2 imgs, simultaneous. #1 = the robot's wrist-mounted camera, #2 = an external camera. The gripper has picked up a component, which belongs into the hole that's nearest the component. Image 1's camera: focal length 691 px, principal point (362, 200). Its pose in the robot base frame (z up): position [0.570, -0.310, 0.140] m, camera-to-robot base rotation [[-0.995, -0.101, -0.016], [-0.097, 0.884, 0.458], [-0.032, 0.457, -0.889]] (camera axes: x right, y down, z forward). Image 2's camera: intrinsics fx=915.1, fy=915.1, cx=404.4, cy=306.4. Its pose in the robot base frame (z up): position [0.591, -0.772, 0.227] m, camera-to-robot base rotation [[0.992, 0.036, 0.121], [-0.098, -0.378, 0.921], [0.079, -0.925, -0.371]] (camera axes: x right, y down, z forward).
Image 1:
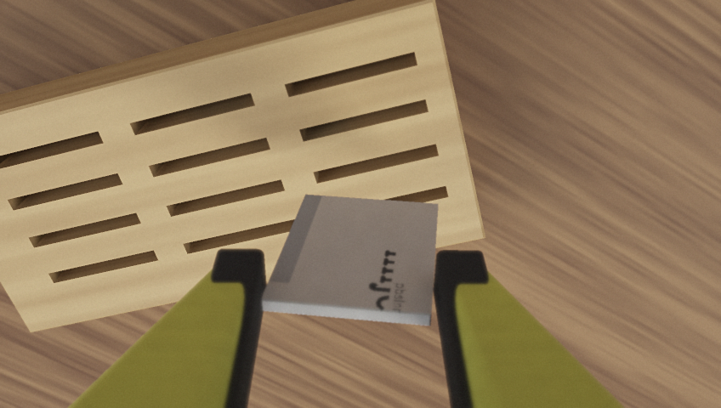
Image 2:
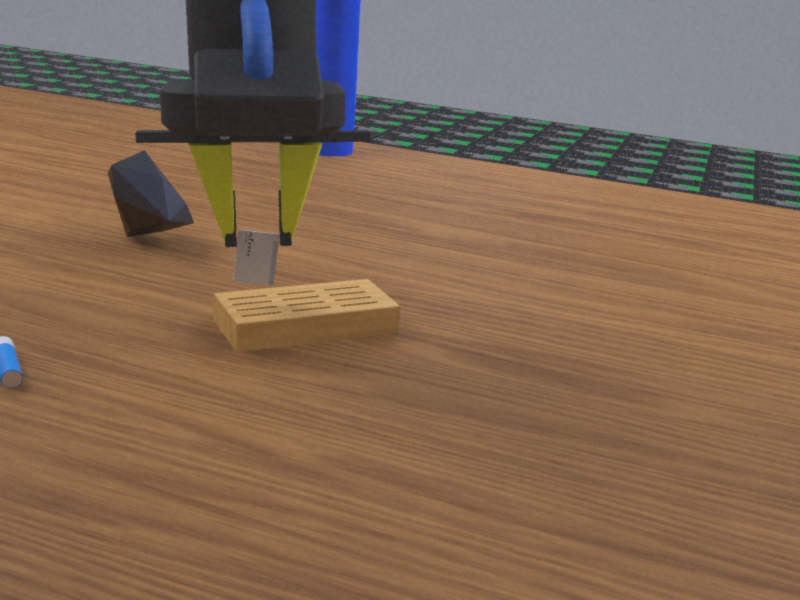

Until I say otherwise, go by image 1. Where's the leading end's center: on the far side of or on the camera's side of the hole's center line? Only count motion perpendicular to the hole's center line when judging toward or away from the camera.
far side
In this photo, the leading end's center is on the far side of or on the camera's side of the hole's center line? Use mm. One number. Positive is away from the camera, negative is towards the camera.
3
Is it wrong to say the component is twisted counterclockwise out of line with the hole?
Yes
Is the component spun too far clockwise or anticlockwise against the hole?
clockwise
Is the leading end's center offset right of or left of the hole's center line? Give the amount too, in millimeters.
0 mm
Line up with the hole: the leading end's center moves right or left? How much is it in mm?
0 mm
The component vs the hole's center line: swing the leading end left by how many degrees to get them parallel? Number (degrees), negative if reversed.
5
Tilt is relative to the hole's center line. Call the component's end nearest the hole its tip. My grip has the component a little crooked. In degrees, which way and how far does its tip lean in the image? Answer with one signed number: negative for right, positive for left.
-5°
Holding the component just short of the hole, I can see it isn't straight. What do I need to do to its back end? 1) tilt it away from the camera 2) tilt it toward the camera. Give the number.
2
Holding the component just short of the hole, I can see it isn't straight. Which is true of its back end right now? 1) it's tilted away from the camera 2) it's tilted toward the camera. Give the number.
1
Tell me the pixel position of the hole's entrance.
(375, 164)
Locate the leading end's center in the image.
(371, 203)
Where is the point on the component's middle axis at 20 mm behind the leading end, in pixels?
(356, 265)
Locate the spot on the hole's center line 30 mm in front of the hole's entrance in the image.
(372, 243)
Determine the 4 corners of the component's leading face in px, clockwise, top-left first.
(305, 193), (438, 203), (437, 213), (305, 203)
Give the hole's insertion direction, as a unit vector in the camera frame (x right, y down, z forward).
[0.03, -0.46, 0.89]
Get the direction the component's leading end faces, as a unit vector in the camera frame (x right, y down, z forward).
[0.13, -0.47, 0.87]
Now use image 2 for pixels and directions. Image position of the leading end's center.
(253, 283)
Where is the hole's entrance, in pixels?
(252, 302)
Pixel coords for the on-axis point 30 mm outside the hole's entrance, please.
(253, 255)
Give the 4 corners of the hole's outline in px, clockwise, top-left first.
(231, 304), (271, 300), (272, 301), (232, 305)
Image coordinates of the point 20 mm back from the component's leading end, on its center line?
(257, 251)
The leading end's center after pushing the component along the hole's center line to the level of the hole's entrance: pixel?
(252, 301)
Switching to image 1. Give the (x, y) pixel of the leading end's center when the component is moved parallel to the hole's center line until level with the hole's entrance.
(372, 175)
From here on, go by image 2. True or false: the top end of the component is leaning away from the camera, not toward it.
True
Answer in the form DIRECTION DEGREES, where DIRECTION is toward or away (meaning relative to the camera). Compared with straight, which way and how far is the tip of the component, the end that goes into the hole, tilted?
toward 2
